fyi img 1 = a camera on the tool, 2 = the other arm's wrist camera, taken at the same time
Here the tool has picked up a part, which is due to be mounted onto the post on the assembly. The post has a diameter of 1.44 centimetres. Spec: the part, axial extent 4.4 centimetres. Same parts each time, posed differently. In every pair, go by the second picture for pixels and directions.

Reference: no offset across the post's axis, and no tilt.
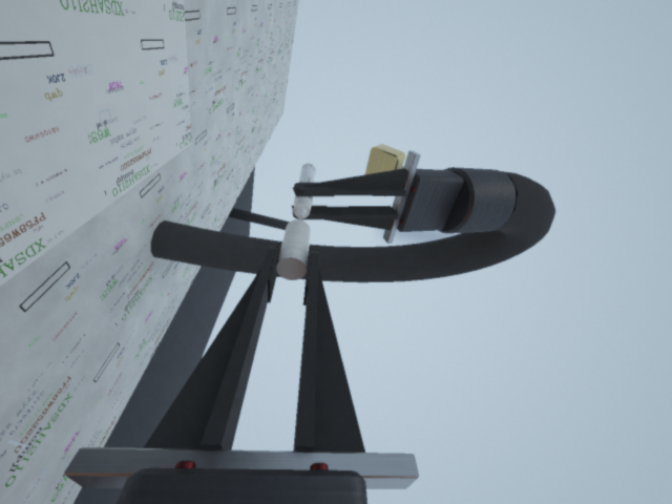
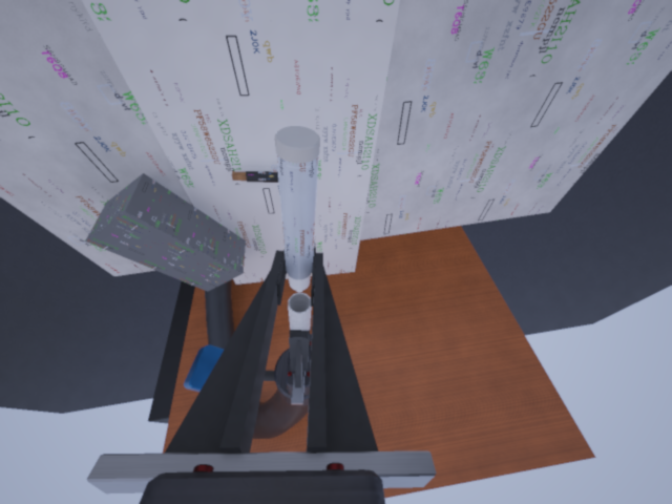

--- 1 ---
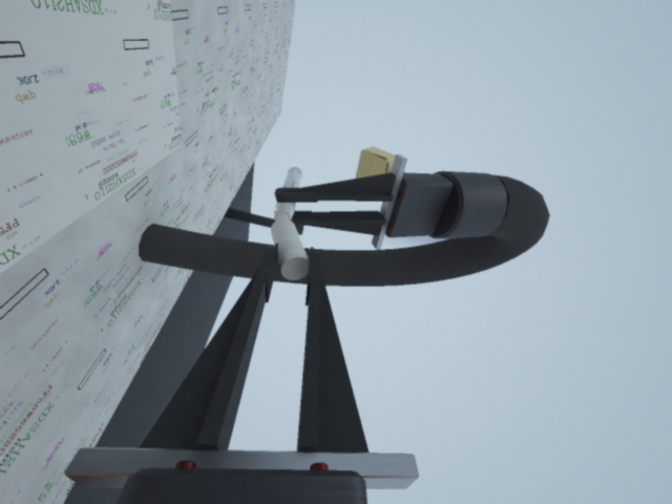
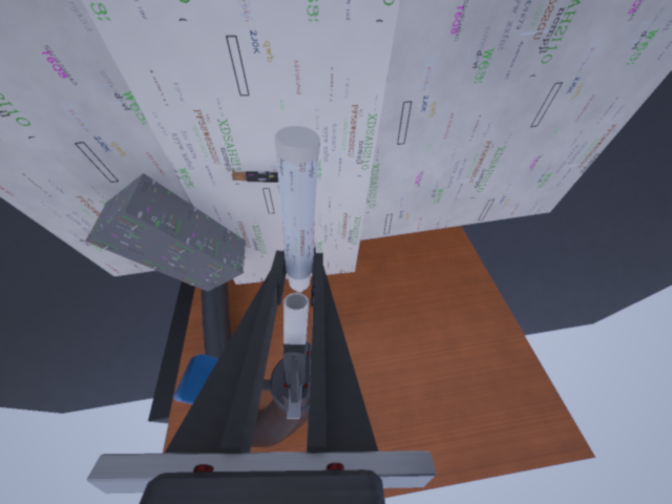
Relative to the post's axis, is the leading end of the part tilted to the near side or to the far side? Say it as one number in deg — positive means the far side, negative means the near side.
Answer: 17

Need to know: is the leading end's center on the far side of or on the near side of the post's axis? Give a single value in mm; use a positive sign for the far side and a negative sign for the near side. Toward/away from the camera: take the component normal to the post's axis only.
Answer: -2.9
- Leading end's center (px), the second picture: (296, 301)
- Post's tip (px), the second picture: (299, 289)
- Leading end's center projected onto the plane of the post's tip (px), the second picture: (296, 293)
